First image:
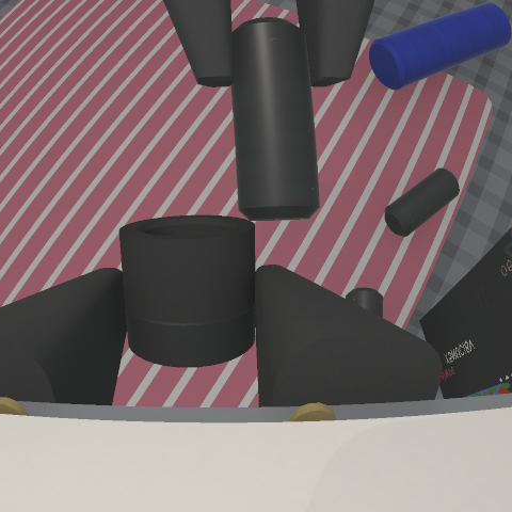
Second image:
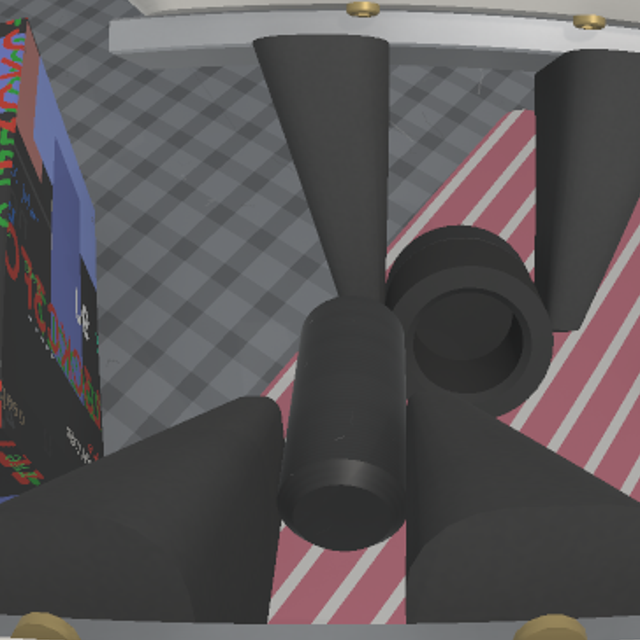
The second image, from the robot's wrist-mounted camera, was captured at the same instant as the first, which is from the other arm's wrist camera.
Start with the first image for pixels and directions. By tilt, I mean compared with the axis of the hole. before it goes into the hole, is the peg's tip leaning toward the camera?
yes
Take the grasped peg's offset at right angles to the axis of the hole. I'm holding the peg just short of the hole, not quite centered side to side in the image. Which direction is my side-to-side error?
Rightward.
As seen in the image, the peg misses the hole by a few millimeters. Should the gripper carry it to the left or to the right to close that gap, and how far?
To the left, 17.7 mm
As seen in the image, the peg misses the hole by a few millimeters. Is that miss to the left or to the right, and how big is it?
To the right, 17.7 mm
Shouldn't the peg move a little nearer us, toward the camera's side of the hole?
No
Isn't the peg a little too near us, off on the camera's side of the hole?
Yes
